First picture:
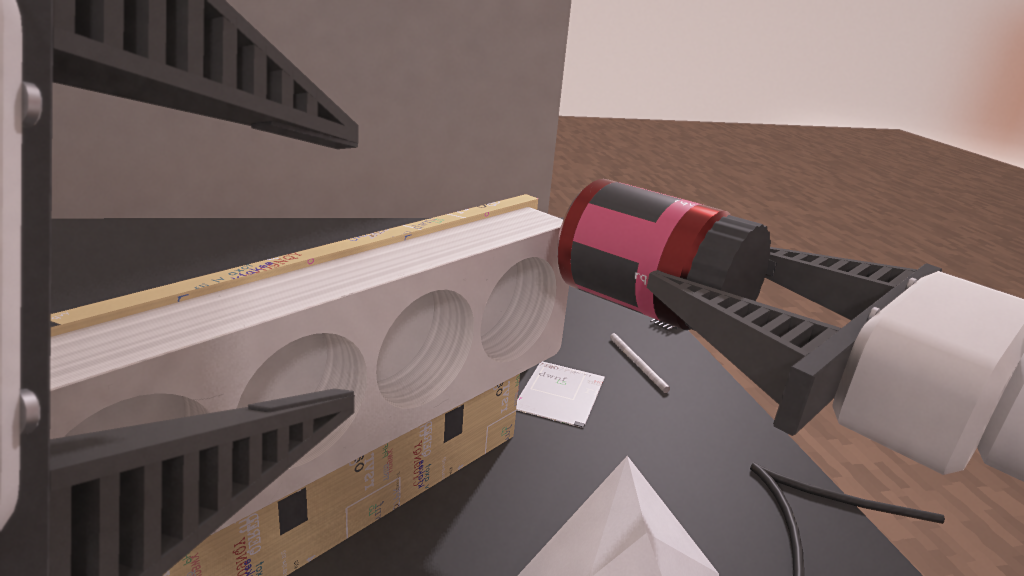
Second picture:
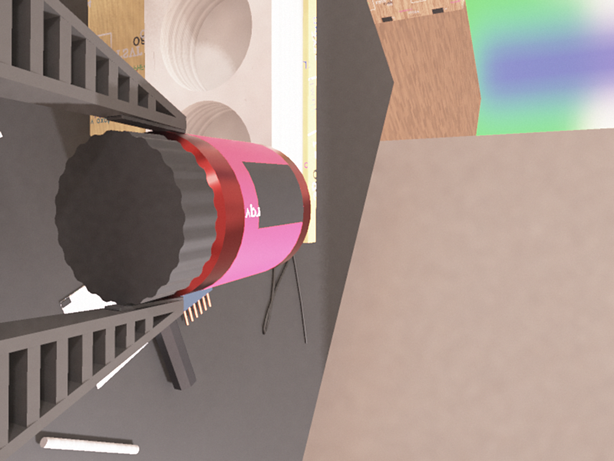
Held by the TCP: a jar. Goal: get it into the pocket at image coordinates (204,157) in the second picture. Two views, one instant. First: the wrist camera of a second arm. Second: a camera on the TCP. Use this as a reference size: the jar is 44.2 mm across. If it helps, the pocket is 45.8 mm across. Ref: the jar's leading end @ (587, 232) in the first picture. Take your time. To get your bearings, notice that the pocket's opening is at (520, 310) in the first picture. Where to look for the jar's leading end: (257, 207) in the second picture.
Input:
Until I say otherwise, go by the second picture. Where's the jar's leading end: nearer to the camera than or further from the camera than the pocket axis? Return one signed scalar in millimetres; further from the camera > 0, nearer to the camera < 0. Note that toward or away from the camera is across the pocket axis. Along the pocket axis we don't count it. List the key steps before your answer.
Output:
The second picture: leading end at (257, 207), pocket at (204, 157)
The first picture: leading end at (587, 232), pocket at (520, 310)
Let g be the gap along the axis, d the offset away from the second picture's camera, and s the offset downward in the second picture
s ≈ 17.2 mm
In the second picture it looks -19.8 mm out along the axis: 0.62 g + 0.78 d - 0.05 s = -19.8
In the first picture it looks -39.0 mm across the axis (down is positive): 0.88 d - 0.48 s = -39.0
Solving: g = 13.4 mm, d = -34.9 mm
So: -34.9
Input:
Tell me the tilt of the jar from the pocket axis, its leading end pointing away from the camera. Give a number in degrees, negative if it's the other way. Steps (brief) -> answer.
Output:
If it were straight, the jar would be seen about 32° from end-on
It's seen about 31° from end-on
Its rear end leans 32 - 31 = 1° nearer to the camera, so its leading end points further from the camera
So: 1
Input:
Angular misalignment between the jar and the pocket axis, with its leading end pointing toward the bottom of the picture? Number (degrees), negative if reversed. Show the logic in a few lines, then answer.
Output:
Leading end at (257, 207)
50 mm back along its center line: (158, 215)
If it were straight, that would be at (155, 208)
The difference has a component of 7.0 px toward the bottom of the picture
At about 3.76 px/mm, that's 7.0 / 3.76 = 1.9 mm
Its rear end leans asin(1.9 / 50) = 2° that way, so its leading end points toward the top of the picture
So: -2
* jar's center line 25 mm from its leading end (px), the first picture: (642, 250)
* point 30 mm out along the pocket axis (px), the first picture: (578, 338)
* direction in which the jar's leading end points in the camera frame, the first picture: [-0.77, -0.31, 0.56]
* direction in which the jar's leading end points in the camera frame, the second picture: [0.43, -0.08, 0.90]
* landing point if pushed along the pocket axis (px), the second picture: (276, 207)
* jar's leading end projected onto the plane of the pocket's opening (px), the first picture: (560, 222)
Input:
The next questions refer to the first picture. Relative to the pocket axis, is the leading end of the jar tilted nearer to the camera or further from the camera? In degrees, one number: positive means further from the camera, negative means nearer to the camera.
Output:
-1
